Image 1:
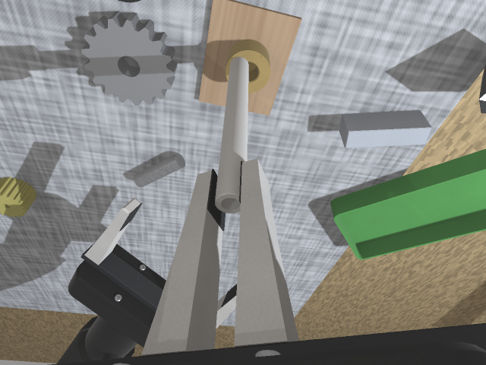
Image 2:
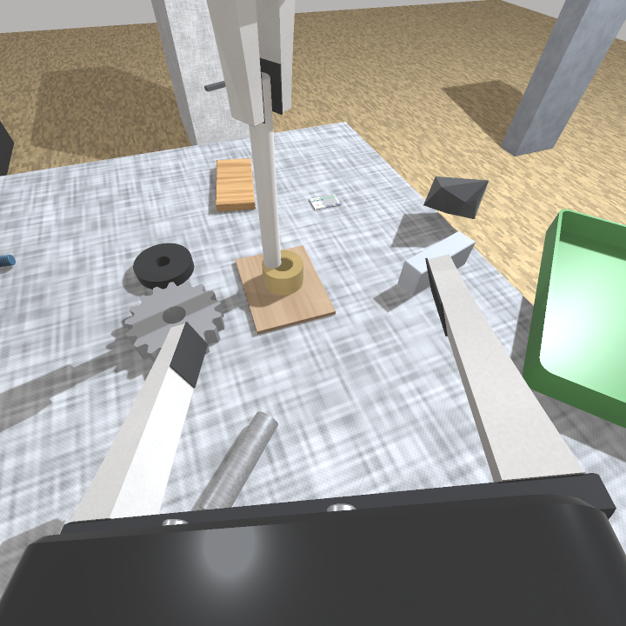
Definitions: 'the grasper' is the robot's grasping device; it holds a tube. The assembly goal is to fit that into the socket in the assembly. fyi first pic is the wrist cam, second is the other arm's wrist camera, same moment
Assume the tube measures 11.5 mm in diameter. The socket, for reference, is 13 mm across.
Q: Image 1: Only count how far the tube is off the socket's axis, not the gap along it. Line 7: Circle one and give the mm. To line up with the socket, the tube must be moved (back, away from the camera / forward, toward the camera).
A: Back, away from the camera, 4.1 mm
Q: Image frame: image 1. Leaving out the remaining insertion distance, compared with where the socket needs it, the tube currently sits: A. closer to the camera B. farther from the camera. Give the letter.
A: A
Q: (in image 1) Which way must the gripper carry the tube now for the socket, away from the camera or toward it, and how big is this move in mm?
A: Away from the camera, 4.1 mm.
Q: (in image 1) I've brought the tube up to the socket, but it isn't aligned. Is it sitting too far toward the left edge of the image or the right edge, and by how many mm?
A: The left edge, 5.5 mm
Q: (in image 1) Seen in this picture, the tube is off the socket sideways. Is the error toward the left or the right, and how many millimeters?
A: Toward the left, 5.5 mm
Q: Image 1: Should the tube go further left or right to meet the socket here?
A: right
